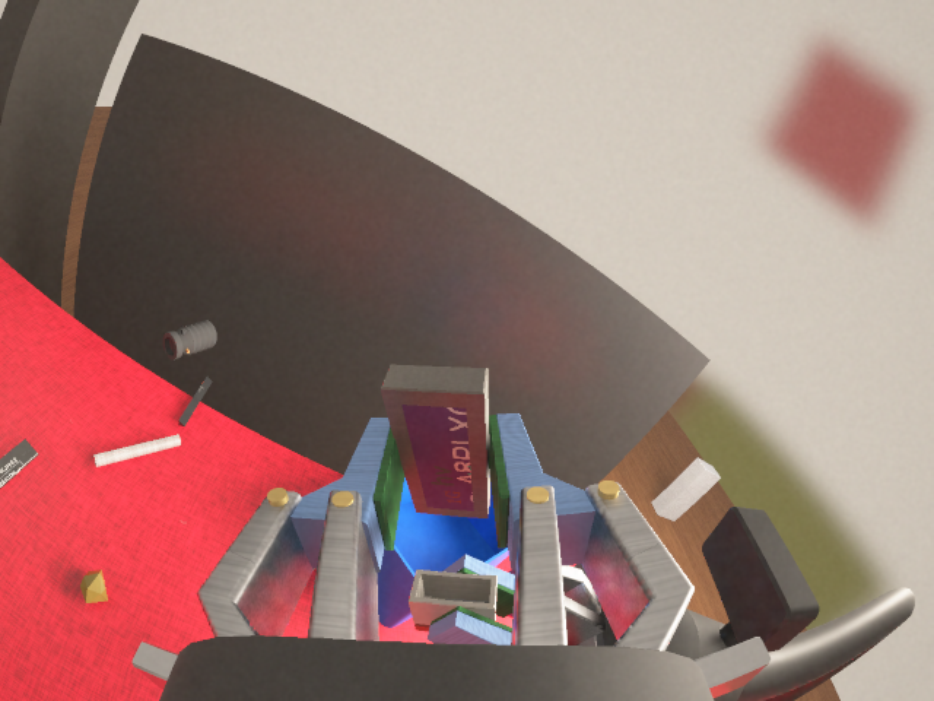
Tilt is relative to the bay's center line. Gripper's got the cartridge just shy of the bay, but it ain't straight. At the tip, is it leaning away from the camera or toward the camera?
Away
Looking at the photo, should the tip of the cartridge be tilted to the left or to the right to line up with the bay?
To the left.
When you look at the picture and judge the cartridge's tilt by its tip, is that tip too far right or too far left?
The tip is too far right.
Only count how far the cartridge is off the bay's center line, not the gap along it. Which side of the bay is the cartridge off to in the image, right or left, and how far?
Right, 2 mm
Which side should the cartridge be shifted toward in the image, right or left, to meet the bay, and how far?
Left, 2 mm
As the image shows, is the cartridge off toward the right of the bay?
Yes
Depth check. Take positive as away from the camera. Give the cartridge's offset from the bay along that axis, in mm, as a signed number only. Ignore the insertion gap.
+14
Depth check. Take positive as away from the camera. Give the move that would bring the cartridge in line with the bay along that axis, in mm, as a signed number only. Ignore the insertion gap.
-14
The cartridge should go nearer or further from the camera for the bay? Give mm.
Nearer, 14 mm.
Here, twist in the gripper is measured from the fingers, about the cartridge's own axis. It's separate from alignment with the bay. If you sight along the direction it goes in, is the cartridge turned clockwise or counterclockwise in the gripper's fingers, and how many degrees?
Clockwise, 8 degrees
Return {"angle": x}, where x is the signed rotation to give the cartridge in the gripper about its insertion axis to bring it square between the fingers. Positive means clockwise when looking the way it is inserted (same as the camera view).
{"angle": -8}
